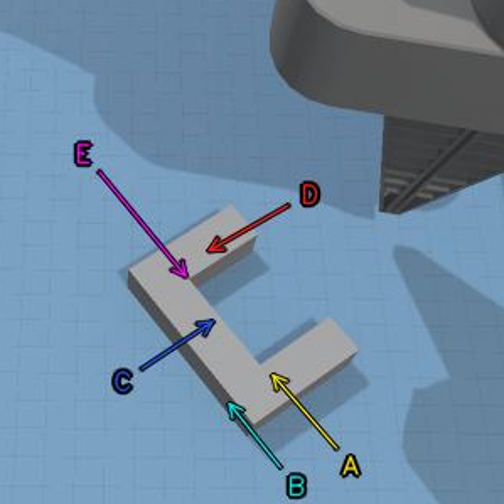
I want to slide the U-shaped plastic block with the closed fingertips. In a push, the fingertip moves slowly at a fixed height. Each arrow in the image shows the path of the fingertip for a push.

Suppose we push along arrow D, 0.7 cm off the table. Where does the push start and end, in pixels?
From (288, 205) to (209, 250)

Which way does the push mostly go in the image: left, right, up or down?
left

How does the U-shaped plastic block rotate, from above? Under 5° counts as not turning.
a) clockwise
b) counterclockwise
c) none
b
